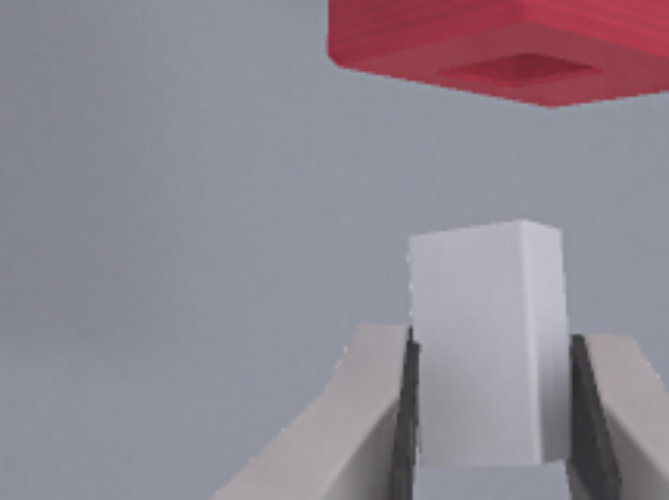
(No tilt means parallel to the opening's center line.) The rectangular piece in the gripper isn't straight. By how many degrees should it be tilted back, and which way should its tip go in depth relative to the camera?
6.4°, tip toward the camera

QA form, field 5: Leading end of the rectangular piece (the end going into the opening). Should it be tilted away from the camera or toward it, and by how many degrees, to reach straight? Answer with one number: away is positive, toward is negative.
-6.4°

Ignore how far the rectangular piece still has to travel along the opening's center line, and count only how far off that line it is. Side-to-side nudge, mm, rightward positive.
3.8 mm

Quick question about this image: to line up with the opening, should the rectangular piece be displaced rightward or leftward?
It should be displaced rightward.

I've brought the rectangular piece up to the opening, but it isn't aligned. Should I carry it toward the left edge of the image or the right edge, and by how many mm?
The right edge, 3.8 mm

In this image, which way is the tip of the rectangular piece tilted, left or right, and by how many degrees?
Left, 6.0 degrees

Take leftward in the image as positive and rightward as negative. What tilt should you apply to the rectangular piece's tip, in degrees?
-6.0°

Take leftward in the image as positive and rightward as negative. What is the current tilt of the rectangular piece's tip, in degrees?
6.0°
